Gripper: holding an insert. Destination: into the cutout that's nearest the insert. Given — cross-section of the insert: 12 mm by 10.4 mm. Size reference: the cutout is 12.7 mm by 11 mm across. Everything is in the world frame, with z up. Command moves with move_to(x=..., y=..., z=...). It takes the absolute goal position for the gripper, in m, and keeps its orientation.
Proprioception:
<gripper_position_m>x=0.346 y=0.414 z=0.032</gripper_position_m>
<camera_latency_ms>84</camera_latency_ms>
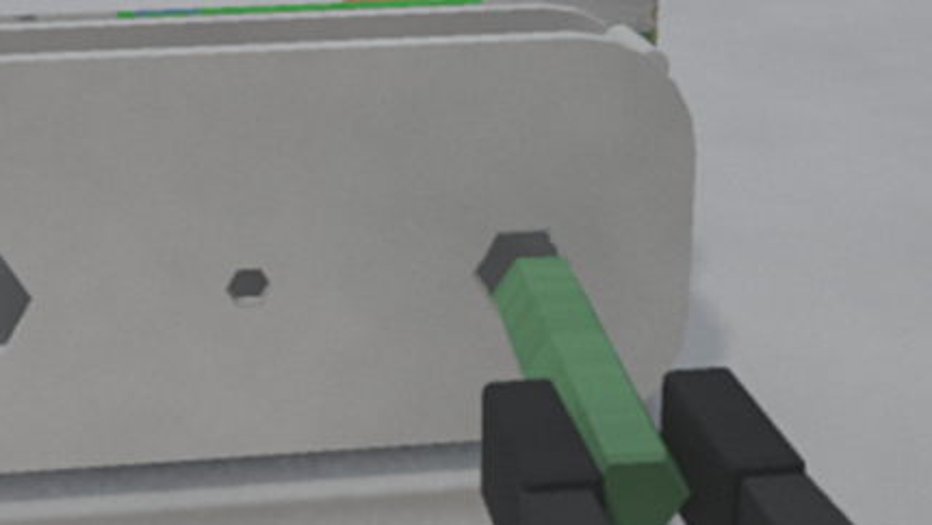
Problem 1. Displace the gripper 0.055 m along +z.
move_to(x=0.346, y=0.414, z=0.087)
